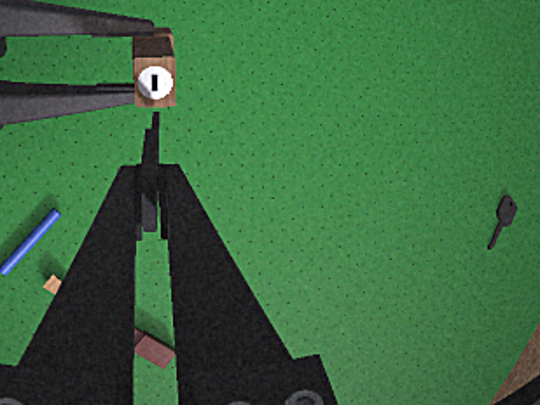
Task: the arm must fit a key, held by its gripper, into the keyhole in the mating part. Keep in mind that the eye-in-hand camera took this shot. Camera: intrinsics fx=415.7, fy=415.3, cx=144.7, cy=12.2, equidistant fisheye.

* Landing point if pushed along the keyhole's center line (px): [156, 110]
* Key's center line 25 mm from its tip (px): [153, 150]
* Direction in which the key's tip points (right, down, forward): [0.06, -0.18, 0.98]
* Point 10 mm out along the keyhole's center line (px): [155, 92]
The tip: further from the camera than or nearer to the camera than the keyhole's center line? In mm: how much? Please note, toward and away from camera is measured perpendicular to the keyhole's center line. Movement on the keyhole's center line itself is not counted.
11 mm further
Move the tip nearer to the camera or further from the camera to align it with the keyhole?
Nearer
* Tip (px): [156, 116]
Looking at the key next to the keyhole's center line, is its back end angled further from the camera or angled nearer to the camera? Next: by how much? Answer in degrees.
0°
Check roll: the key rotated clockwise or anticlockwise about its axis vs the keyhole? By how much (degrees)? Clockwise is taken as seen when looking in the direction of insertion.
0°
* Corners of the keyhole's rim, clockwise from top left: [151, 73], [158, 73], [158, 91], [151, 91]
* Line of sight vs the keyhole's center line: 20°
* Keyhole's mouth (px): [154, 82]
